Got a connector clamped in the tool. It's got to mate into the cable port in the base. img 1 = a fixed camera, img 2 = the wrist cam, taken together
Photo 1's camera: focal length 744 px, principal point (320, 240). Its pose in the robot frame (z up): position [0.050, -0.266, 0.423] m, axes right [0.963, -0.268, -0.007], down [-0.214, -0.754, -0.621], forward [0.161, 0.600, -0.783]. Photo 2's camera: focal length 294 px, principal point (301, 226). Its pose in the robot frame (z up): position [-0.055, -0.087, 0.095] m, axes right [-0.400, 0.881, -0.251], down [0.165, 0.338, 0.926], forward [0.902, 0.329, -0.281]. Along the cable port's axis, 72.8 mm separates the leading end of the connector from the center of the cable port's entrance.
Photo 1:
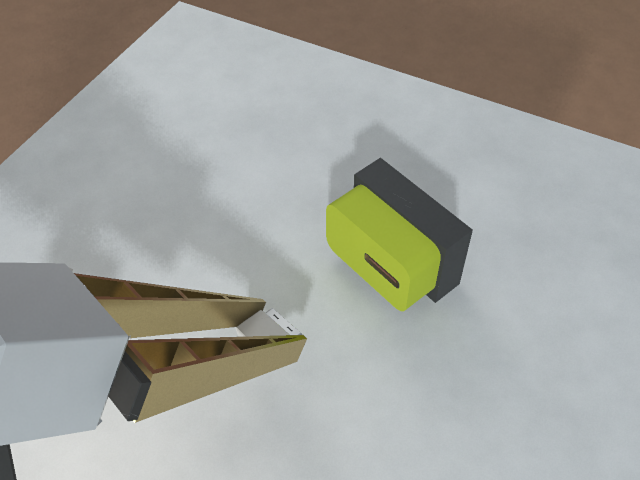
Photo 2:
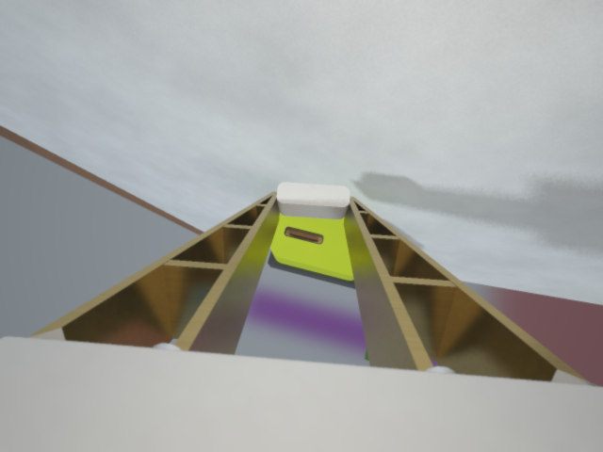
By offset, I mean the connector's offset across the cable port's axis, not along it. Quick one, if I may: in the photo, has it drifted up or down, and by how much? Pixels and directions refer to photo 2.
Down, 6.0 mm

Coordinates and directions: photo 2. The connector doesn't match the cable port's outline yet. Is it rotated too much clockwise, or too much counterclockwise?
It's rotated too much counterclockwise.

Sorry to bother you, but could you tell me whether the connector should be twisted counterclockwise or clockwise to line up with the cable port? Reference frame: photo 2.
Clockwise

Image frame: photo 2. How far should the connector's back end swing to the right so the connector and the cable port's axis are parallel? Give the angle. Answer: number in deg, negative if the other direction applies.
0
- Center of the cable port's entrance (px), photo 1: (381, 270)
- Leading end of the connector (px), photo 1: (287, 323)
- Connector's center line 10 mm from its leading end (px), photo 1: (274, 332)
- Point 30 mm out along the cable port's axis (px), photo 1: (347, 296)
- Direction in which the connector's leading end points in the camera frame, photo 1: [0.76, -0.51, 0.40]
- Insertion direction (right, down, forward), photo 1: [0.76, -0.51, 0.40]
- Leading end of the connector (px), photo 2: (312, 212)
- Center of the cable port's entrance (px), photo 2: (303, 235)
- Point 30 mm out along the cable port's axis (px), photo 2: (303, 224)
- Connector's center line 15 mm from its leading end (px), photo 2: (312, 202)
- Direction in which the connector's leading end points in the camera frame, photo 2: [0.01, 0.29, 0.96]
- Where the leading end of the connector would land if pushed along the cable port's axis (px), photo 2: (309, 242)
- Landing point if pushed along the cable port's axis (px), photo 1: (375, 260)
